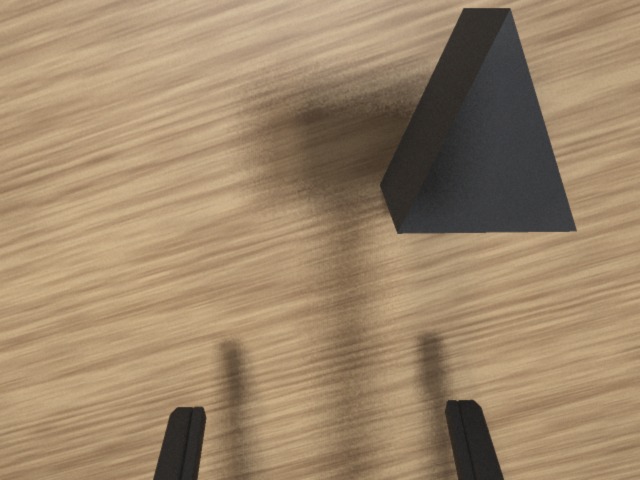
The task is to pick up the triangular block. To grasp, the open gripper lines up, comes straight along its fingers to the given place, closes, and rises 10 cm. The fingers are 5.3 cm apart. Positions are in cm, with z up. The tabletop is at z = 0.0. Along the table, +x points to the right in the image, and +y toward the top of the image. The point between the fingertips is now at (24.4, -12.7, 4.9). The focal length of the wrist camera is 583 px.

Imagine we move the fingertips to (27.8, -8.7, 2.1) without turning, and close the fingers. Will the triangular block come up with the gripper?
Yes.

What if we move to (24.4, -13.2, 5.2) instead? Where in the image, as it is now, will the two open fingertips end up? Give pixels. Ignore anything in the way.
(204, 436) and (446, 430)
